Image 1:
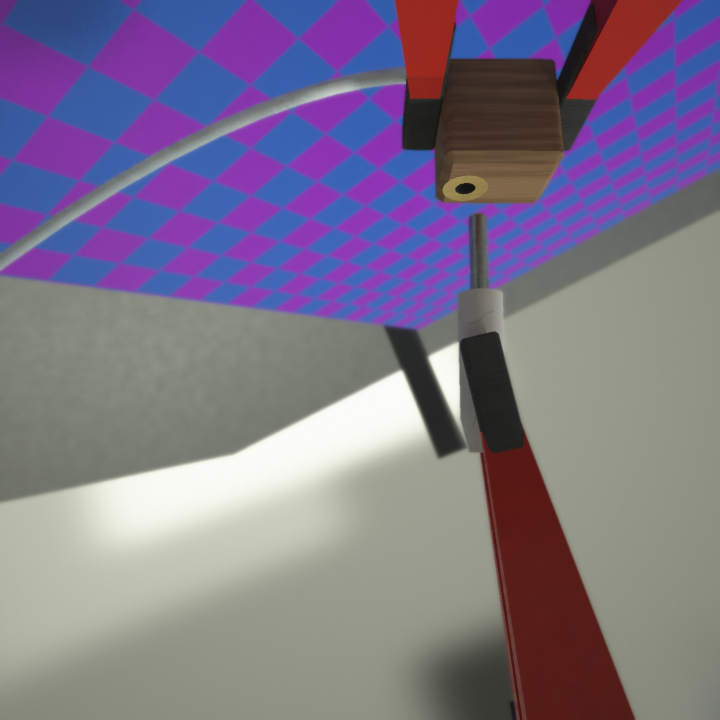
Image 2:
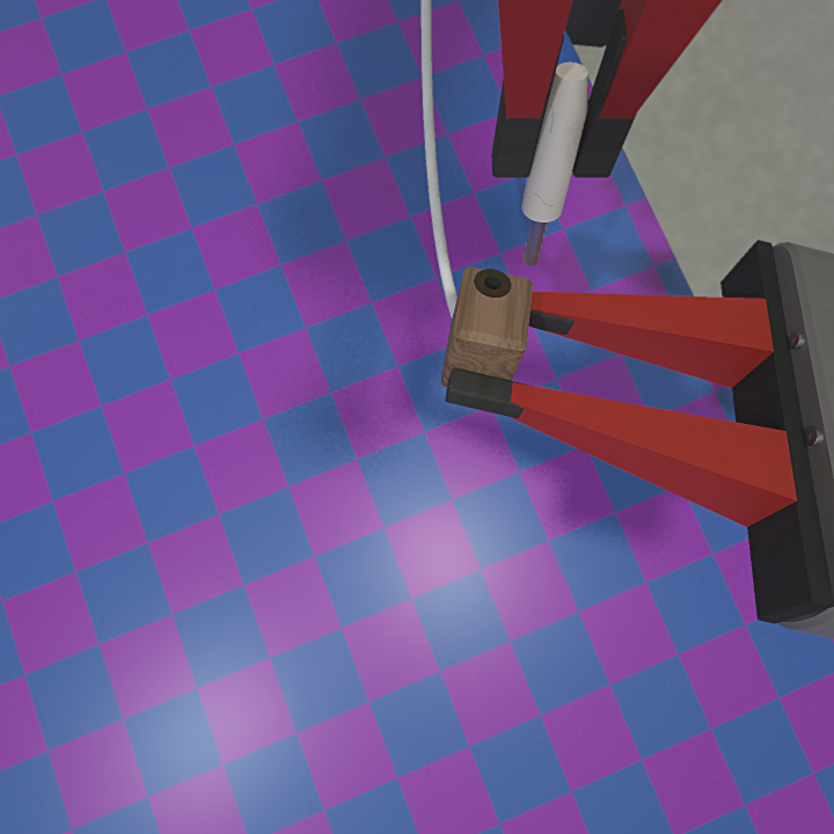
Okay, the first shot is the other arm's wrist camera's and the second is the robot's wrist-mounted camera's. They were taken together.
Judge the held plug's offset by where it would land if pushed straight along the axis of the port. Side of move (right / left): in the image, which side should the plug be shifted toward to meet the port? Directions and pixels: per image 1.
Left

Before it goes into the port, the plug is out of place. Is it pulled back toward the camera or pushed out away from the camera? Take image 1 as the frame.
Pulled back

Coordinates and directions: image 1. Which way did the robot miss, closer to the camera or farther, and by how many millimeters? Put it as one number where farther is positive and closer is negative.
-7 mm

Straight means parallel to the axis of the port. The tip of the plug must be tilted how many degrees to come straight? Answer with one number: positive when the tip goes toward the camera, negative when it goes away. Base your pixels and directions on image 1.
-6°

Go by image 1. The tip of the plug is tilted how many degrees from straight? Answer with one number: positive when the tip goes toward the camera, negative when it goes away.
+6°

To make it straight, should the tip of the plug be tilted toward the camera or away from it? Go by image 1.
The tip should be tilted 6° away from the camera.
